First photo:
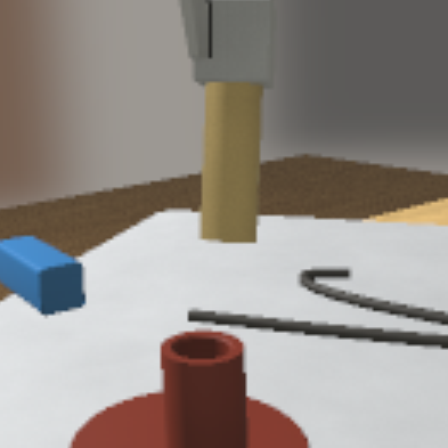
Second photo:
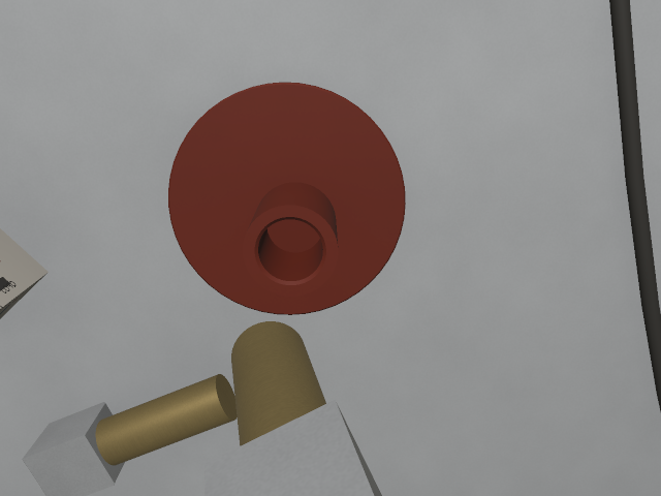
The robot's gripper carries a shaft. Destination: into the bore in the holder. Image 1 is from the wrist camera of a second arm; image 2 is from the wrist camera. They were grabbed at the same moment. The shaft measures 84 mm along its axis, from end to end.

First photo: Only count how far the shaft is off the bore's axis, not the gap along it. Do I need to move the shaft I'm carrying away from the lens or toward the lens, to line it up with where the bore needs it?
I need to move it away from the lens.

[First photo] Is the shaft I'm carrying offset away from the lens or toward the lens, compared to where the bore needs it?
It's offset toward the lens.

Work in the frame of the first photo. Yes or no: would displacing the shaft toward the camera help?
No

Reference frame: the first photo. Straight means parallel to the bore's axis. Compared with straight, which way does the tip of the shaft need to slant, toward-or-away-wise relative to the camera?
Away from the camera

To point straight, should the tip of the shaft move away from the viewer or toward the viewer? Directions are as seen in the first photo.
away

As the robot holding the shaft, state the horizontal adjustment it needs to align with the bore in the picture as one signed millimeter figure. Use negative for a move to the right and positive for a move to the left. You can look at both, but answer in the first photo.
+11 mm

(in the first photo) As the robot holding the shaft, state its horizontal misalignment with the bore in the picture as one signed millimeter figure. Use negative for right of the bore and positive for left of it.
-11 mm

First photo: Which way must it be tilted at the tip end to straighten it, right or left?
right
